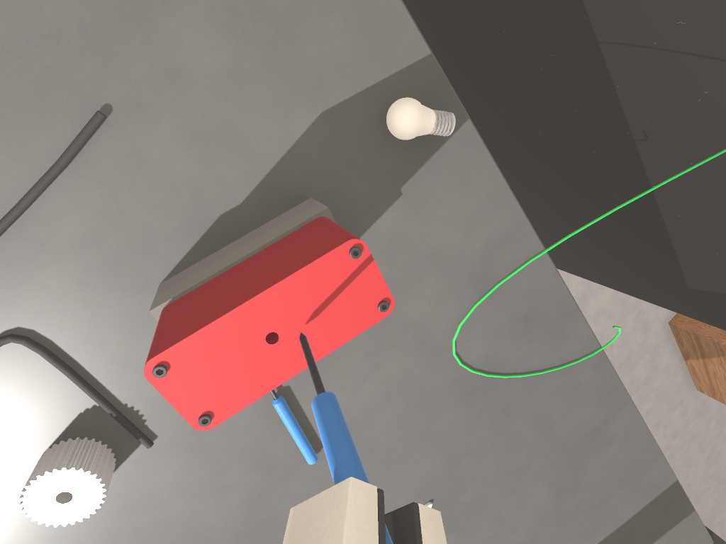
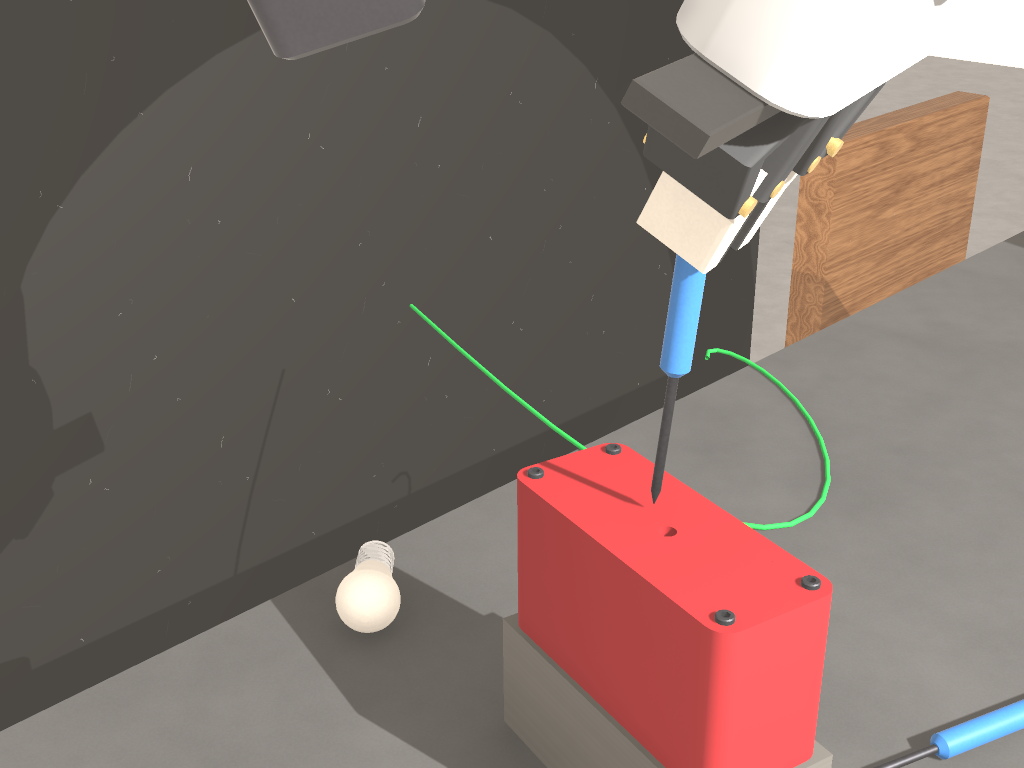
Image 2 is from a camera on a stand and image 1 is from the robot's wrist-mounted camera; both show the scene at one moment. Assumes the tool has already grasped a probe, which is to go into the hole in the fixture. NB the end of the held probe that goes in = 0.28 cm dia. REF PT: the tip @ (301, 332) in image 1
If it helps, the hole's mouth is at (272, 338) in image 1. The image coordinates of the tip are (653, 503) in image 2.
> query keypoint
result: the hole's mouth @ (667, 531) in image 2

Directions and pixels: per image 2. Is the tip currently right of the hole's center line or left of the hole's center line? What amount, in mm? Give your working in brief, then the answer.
Tip at (653, 503), hole at (667, 531)
Gap along the axis ≈ 2.4 mm
Pushed straight in, it lands at (653, 510)
Its miss has a component of 14.7 px left
Scale that way ≈ 3.77 px/mm
Offset = 14.7 / 3.77 = 3.9 mm
Answer: left, 3.9 mm
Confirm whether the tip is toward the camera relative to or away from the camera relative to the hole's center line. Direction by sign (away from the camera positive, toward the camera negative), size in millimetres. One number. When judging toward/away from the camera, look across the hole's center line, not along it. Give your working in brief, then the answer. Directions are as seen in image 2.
Image 2: tip at (653, 503), hole at (667, 531)
Image 1: tip at (301, 332), hole at (272, 338)
Let g be the gap along the axis, d the offset away from image 2's camera, and s the offset to the right in image 2
s ≈ -3.9 mm
In image 2 it looks 7.3 mm out along the axis: 0.85 g + 0.52 d = 7.3
In image 1 it looks 10.9 mm across the axis (right is positive): 0.92 d - 0.39 s = 10.9
Solving: g = 2.4 mm, d = 10.2 mm
Answer: +10.2
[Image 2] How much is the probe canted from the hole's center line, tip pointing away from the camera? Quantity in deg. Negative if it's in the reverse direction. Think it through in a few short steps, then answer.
Tip at (653, 503)
50 mm back along its center line: (680, 334)
If it were straight, that would be at (661, 332)
The difference has a component of 0.5 px toward the camera
At about 1.51 px/mm, that's 0.5 / 1.51 = 0.3 mm
Its back end leans asin(0.3 / 50) = 0° that way
Answer: 0
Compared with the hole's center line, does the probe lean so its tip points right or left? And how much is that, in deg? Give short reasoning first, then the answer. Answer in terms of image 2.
Tip at (653, 503)
50 mm back along its center line: (680, 334)
If it were straight, that would be at (661, 332)
The difference has a component of 18.7 px right
At about 3.98 px/mm, that's 18.7 / 3.98 = 4.7 mm
Its back end leans asin(4.7 / 50) = 5° that way, so its tip points left
Answer: left, 5°
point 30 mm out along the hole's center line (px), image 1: (284, 379)
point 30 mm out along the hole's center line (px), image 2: (672, 429)
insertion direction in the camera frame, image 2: [0.01, 0.91, 0.42]
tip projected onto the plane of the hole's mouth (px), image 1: (299, 330)
